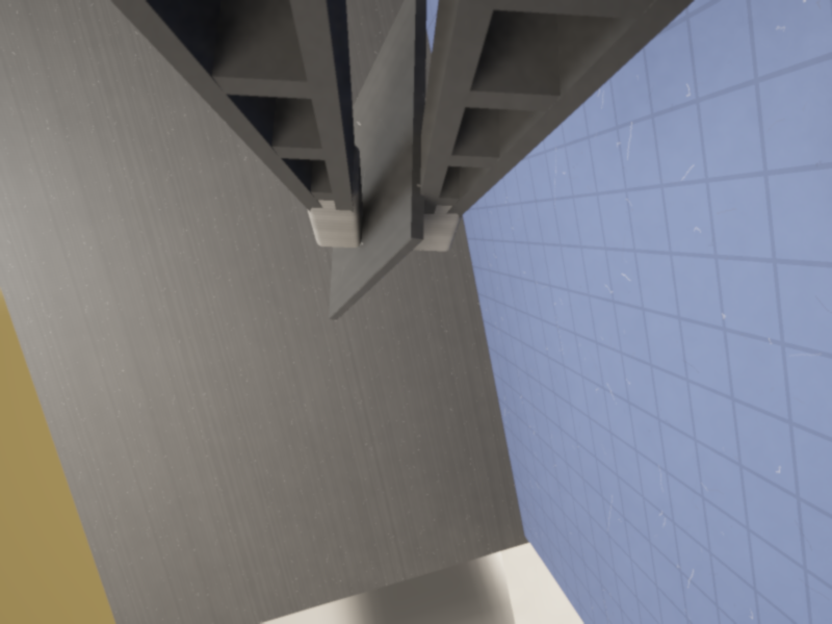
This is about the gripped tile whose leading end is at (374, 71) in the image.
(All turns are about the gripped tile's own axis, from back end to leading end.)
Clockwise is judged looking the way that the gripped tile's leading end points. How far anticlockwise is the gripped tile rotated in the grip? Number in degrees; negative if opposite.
-18

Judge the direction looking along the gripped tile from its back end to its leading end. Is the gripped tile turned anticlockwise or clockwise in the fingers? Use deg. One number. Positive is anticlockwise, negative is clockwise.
-18
